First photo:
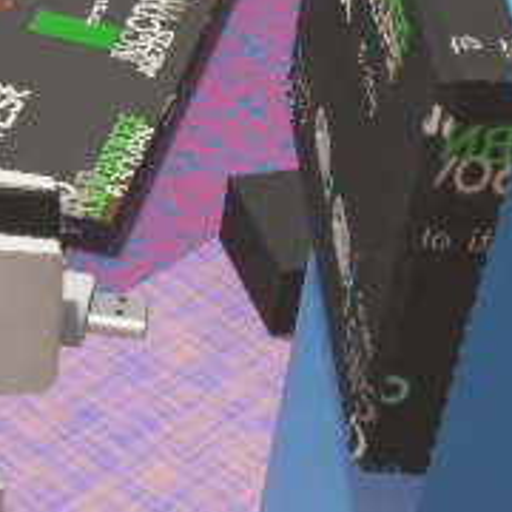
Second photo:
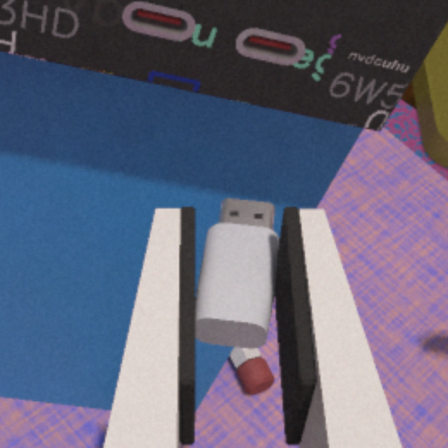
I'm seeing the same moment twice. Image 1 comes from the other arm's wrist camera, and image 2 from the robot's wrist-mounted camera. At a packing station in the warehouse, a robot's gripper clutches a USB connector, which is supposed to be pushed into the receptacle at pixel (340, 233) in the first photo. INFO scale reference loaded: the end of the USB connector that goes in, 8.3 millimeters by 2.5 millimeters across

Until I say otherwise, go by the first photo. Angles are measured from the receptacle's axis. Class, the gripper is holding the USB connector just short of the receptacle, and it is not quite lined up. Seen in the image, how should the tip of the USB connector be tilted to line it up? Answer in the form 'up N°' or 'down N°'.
up 5°

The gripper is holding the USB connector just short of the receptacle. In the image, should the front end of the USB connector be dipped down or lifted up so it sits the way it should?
up

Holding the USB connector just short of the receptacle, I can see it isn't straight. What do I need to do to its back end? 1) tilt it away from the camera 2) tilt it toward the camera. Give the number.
2

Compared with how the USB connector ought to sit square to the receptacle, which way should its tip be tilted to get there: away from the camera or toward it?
Away from the camera

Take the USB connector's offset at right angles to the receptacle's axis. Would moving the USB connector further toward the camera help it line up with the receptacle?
Yes

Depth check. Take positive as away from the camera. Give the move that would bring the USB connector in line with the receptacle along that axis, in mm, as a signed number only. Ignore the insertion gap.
-9

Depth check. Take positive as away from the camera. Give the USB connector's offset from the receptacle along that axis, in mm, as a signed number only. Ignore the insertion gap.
+9

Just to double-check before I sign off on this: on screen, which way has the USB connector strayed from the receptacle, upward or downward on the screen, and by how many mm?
Downward, 11 mm

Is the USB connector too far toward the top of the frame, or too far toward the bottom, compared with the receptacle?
Too far toward the bottom

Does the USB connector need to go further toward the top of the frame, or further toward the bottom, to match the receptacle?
Further toward the top
